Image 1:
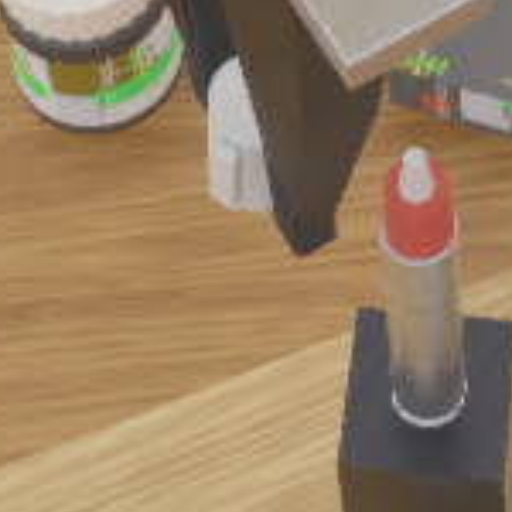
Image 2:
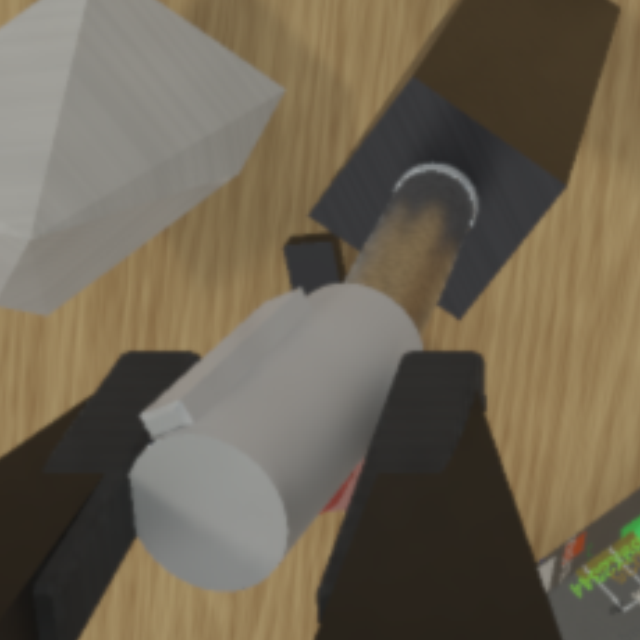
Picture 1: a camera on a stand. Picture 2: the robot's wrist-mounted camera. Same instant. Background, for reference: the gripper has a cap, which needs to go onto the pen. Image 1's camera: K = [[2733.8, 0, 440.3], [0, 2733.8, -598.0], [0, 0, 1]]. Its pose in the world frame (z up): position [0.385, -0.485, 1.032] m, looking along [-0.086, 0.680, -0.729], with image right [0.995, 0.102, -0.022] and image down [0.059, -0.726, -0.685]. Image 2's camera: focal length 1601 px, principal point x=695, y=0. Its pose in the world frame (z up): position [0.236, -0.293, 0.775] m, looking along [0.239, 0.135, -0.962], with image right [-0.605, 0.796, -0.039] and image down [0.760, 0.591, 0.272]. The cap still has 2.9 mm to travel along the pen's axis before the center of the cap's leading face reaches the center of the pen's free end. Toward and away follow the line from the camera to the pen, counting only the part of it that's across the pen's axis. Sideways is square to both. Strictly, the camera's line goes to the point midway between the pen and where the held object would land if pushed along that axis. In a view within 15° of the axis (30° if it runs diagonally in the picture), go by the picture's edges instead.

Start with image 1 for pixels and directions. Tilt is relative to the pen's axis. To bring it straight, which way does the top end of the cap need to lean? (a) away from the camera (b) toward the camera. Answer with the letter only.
a
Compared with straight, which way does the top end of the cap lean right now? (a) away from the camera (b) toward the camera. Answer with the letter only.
b
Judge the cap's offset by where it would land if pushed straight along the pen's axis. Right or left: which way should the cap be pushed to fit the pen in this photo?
It should be pushed to the right.
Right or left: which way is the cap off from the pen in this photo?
It's off to the left.
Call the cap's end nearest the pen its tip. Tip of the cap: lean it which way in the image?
Right
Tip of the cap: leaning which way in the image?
Left
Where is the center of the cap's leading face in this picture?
x=255, y=165
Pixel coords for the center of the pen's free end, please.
x=414, y=157
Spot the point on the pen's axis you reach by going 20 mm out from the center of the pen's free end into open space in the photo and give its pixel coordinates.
x=411, y=96
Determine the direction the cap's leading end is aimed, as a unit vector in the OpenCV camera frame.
[-0.06, 0.56, 0.83]
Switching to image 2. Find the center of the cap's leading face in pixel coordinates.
x=357, y=349
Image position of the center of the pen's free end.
x=275, y=525
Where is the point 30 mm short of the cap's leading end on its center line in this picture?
x=210, y=509
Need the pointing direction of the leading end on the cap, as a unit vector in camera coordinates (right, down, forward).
[0.22, -0.25, 0.94]
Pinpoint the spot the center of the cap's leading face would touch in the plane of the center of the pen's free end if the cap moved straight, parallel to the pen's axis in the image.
x=364, y=335
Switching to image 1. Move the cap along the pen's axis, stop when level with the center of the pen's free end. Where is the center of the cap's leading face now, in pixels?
x=257, y=174
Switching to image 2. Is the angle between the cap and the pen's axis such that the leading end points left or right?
Right
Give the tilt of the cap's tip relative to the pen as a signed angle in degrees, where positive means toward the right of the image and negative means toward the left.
+10°
